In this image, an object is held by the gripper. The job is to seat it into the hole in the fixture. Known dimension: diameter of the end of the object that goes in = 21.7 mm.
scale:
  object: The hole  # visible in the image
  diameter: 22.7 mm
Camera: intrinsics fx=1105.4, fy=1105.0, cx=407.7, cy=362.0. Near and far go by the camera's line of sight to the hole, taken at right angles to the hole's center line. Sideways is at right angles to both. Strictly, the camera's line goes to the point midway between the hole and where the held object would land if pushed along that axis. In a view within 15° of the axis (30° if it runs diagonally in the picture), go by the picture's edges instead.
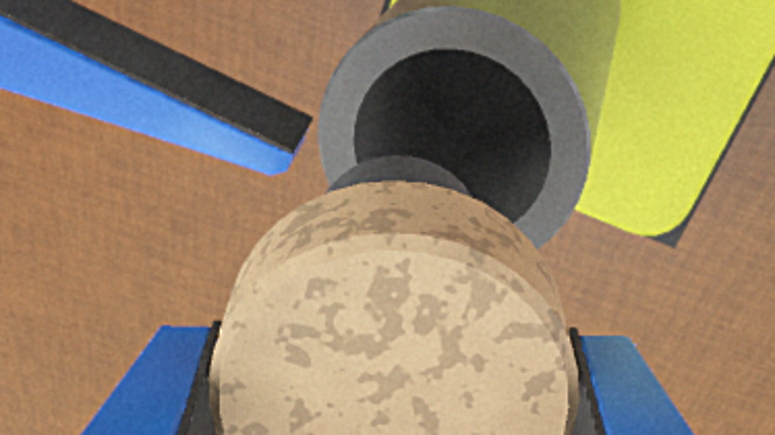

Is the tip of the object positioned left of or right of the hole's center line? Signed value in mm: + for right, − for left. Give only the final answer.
-1
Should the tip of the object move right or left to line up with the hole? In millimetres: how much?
1 mm right
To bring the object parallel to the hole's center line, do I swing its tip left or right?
Right
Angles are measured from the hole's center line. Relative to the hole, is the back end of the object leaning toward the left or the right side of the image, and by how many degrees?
Toward the right side, 11 degrees
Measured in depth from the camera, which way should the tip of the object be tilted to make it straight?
Toward the camera
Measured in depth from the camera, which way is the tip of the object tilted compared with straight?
Away from the camera
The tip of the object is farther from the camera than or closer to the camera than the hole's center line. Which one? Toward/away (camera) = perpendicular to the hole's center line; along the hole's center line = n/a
Farther
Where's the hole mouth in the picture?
(450, 149)
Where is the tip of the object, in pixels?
(397, 236)
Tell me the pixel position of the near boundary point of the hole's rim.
(497, 61)
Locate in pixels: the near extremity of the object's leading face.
(434, 163)
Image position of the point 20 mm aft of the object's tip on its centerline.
(395, 325)
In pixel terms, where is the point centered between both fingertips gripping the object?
(394, 363)
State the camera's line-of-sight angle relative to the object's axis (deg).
24
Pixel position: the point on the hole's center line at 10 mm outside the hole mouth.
(433, 181)
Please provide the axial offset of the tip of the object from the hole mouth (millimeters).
11
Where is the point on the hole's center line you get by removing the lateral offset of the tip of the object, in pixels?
(431, 185)
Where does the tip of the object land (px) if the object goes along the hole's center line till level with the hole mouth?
(418, 197)
